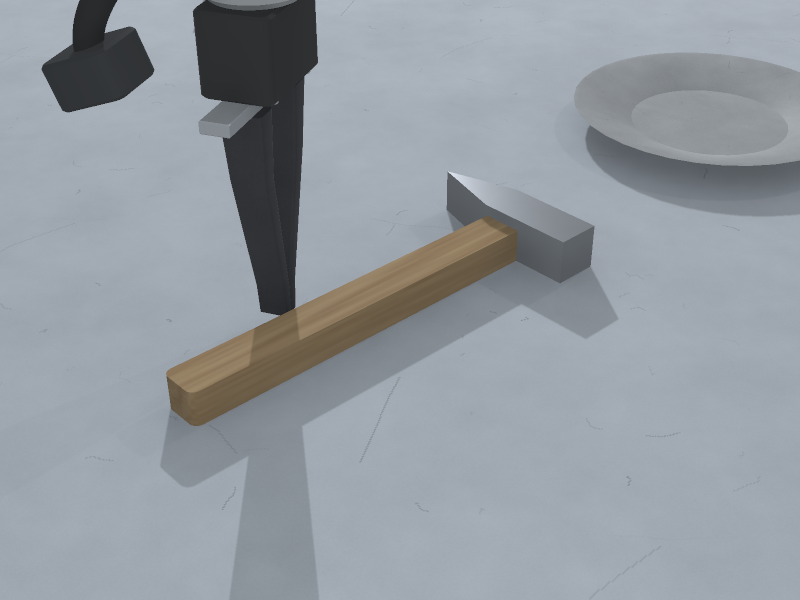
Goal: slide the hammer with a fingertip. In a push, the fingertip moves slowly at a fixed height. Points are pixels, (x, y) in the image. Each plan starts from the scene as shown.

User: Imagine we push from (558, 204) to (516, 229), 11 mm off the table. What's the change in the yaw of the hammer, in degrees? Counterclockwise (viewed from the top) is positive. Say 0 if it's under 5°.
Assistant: 0

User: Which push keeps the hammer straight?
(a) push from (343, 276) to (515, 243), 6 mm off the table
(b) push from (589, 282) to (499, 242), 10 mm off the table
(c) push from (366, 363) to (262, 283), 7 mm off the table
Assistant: (b)

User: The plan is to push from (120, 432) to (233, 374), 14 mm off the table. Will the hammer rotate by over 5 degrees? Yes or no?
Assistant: No
